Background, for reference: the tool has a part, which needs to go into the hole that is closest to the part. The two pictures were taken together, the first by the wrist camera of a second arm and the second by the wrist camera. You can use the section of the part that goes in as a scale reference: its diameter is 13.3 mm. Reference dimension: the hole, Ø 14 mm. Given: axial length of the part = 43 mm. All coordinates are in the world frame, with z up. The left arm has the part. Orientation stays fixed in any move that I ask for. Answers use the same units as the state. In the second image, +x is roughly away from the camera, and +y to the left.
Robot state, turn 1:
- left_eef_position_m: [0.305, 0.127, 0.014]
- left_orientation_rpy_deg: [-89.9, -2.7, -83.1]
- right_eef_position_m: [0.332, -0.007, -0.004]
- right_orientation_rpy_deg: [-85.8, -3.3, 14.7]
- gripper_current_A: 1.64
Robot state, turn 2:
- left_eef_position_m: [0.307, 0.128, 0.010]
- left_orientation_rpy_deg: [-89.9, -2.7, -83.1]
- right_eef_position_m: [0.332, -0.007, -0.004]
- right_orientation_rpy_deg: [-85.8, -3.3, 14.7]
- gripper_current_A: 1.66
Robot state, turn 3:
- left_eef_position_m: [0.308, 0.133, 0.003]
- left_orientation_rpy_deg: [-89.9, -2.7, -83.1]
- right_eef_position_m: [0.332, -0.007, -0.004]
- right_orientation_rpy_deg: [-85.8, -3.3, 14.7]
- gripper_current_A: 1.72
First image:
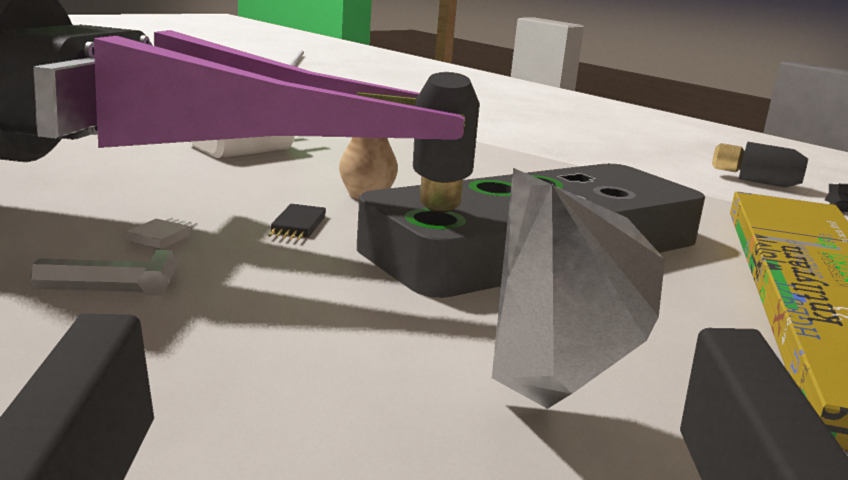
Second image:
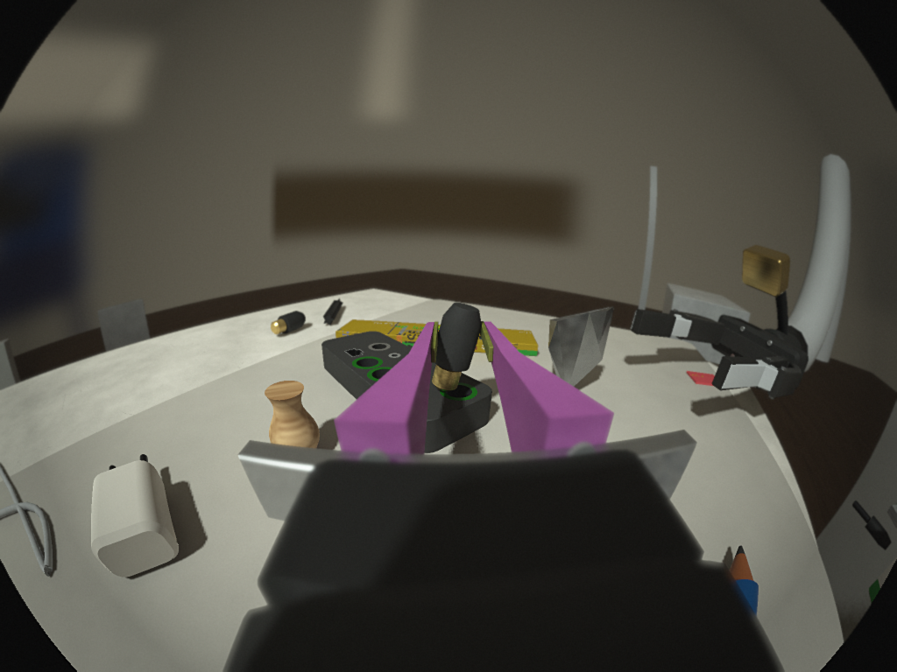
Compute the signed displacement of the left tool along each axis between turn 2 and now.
[0.001, 0.005, -0.007]
